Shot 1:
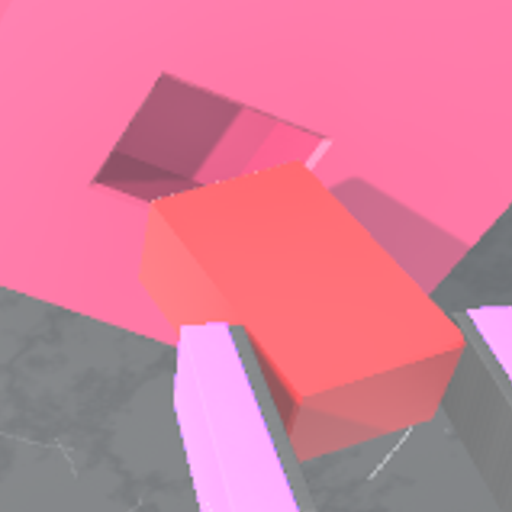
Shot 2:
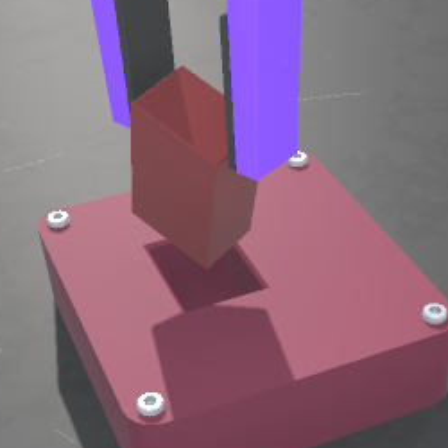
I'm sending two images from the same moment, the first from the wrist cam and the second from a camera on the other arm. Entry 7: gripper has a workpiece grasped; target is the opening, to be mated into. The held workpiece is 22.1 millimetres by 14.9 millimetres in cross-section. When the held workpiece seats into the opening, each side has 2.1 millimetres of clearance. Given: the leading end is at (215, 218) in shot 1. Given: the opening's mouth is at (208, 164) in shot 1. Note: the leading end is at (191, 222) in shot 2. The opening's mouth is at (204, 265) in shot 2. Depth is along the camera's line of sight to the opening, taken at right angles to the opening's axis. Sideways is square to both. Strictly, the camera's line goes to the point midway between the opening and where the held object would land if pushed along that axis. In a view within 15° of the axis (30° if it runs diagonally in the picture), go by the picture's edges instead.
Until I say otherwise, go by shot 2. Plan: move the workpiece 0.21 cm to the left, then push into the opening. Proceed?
Not yet. That move goes the wrong way. Swing the workpiece's back end 6° to the left and 19° away from the viewer, pivoting on its leading end. Roll it 28° clockwise, as seen from its back end. Move the workpiece 0.21 cm to the right. Then slide it straight in.
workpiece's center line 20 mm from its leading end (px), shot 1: (298, 320)
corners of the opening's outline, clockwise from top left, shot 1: (165, 78), (325, 142), (248, 242), (95, 185)
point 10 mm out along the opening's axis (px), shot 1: (226, 202)
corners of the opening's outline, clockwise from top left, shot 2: (147, 246), (221, 226), (264, 286), (185, 309)
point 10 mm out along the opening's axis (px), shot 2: (201, 230)
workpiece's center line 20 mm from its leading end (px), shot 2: (195, 163)
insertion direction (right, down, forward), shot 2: [0.01, 0.72, 0.69]
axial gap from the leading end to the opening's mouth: 1.20 cm
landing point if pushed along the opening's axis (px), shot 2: (195, 265)
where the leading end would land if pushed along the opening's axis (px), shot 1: (195, 171)

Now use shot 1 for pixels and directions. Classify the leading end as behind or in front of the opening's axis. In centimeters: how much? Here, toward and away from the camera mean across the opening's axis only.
behind, 0.03 cm

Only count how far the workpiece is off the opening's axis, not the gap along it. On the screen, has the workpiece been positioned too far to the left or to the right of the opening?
It has been positioned too far to the left.

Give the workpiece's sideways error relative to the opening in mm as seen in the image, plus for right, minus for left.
-2.1 mm

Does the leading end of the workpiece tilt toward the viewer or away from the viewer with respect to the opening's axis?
toward

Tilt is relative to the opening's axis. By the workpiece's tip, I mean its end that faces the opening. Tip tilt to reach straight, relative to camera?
16° away from the camera.
